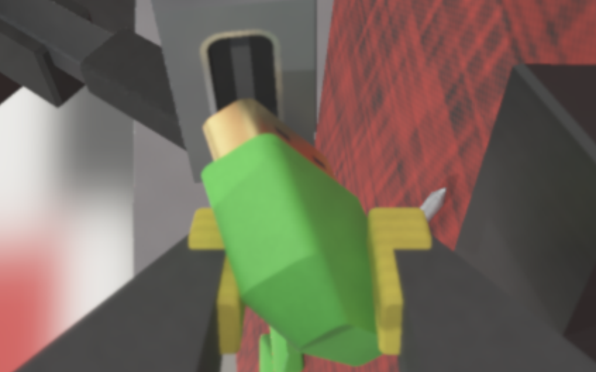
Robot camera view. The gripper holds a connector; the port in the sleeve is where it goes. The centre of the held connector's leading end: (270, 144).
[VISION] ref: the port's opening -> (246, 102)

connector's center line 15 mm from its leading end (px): (307, 236)
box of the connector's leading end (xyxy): [196, 92, 331, 186]
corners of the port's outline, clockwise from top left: (204, 38), (272, 32), (280, 154), (224, 160)
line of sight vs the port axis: 51°
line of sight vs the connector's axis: 58°
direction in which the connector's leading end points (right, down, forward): [-0.35, -0.73, 0.59]
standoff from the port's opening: 2.8 mm
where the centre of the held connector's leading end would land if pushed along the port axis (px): (268, 128)
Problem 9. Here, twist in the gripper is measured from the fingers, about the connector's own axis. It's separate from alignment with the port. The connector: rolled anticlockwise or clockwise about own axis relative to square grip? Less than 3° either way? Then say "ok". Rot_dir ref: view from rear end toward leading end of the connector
anticlockwise
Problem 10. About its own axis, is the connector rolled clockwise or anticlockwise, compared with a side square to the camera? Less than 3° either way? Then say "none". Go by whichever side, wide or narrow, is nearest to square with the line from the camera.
anticlockwise
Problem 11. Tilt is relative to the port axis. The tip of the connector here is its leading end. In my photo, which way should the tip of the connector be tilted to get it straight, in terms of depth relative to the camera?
Away from the camera
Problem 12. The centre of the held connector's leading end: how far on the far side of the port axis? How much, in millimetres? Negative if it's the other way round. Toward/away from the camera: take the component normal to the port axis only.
+6.4
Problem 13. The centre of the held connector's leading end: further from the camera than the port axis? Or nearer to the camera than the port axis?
further
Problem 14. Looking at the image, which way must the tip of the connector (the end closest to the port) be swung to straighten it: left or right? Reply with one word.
right
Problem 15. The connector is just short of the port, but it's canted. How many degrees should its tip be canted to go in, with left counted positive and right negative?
-13°
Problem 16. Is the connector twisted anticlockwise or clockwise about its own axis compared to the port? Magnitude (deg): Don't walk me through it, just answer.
28° anticlockwise
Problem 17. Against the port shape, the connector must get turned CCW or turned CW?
CW
